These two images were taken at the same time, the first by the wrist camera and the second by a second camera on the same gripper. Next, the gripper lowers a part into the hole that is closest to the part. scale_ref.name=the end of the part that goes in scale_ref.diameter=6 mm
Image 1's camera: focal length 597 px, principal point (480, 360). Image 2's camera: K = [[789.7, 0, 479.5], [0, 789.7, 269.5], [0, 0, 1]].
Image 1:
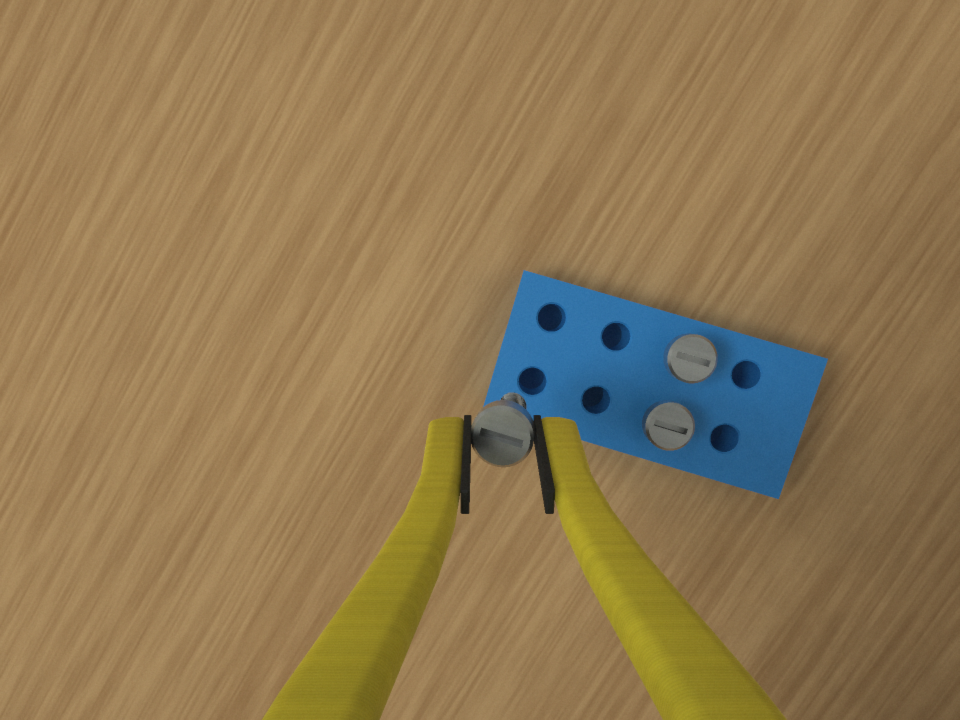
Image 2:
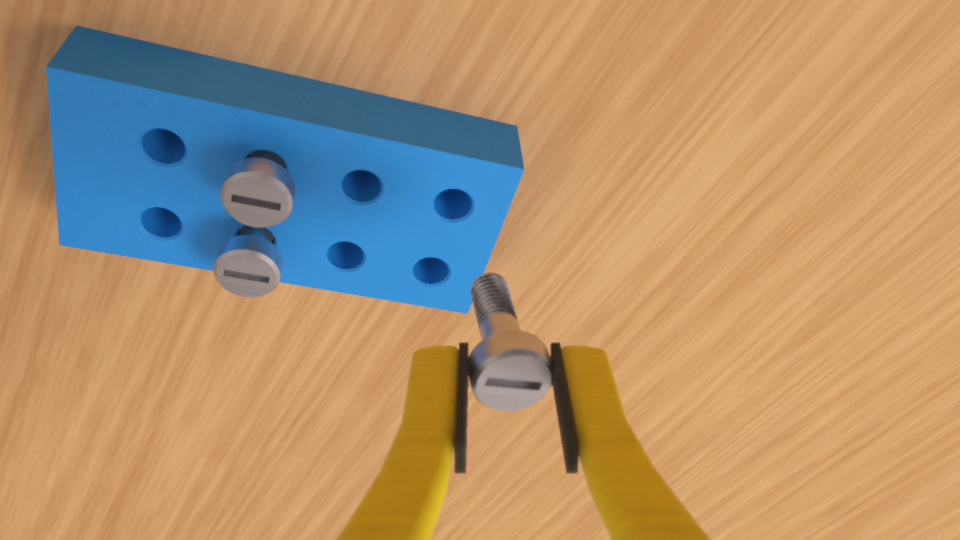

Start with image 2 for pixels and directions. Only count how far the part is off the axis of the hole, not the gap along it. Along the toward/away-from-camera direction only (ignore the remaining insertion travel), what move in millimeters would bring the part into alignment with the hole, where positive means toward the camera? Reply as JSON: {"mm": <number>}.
{"mm": -2}
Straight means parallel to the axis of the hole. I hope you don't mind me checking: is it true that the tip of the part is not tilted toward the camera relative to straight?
Yes
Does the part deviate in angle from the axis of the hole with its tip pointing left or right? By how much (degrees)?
Left, 6°
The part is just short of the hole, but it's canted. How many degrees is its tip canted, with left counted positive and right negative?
+6°
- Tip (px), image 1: (512, 405)
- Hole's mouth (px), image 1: (532, 381)
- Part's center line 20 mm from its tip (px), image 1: (502, 434)
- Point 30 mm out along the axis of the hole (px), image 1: (537, 399)
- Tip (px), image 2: (488, 286)
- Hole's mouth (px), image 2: (452, 205)
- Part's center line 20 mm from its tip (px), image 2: (511, 375)
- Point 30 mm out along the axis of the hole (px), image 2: (458, 326)
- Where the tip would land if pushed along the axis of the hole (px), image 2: (480, 194)
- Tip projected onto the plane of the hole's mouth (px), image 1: (512, 390)
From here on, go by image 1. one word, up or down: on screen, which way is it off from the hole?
down
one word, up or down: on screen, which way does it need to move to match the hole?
up
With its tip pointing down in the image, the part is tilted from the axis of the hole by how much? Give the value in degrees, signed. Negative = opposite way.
-6
